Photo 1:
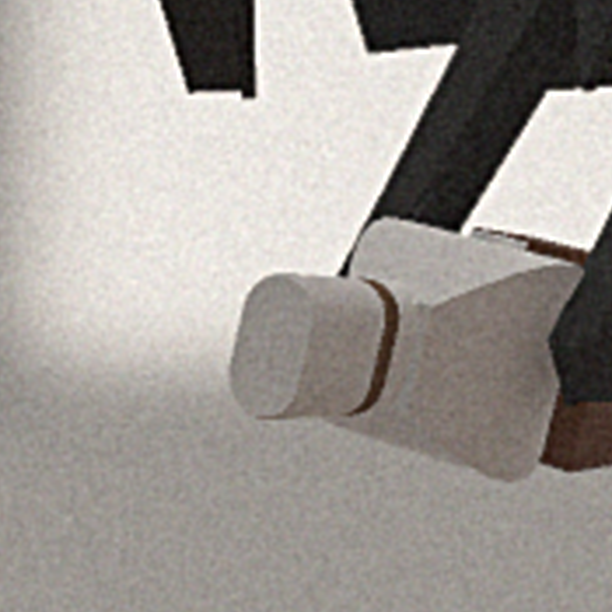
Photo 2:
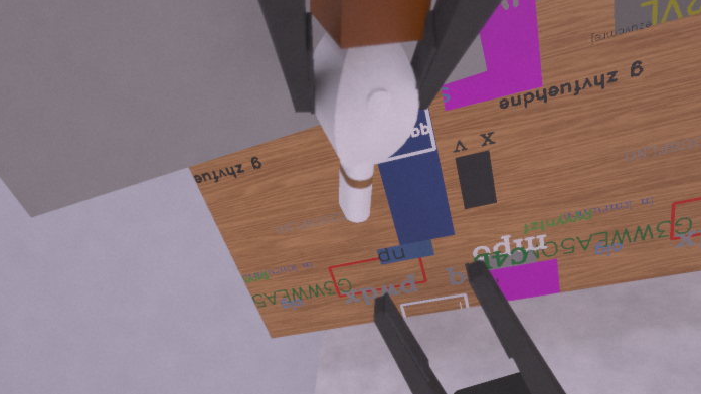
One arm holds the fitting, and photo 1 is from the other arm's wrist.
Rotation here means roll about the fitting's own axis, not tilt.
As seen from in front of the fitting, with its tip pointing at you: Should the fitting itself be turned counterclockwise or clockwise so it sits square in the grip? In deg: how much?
15° counterclockwise
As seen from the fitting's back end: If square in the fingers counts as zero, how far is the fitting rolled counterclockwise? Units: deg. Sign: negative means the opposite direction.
+15
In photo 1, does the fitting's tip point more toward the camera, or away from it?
toward
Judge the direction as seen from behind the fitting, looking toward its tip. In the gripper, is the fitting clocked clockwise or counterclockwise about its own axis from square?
counterclockwise
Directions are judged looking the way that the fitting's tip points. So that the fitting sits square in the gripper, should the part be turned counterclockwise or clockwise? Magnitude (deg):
15° clockwise
